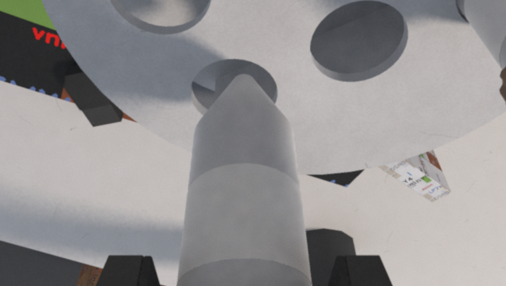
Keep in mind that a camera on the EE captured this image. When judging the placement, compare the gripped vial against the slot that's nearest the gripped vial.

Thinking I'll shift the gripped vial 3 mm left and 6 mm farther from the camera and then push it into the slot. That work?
Yes. It's already straight, so go ahead.
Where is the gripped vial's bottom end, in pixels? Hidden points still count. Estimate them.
(243, 82)
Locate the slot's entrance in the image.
(234, 94)
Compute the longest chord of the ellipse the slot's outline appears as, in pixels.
87 px
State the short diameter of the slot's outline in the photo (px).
66 px
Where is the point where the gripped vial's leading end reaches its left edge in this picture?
(233, 82)
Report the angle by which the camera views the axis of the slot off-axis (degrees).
40°
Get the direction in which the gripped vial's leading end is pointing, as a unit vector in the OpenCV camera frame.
[0.00, -0.70, 0.72]
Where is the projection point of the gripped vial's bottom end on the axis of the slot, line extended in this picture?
(233, 99)
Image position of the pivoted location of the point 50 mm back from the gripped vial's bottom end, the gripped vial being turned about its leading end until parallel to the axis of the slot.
(243, 246)
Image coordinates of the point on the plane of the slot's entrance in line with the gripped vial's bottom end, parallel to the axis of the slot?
(243, 77)
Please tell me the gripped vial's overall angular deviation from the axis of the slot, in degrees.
0°
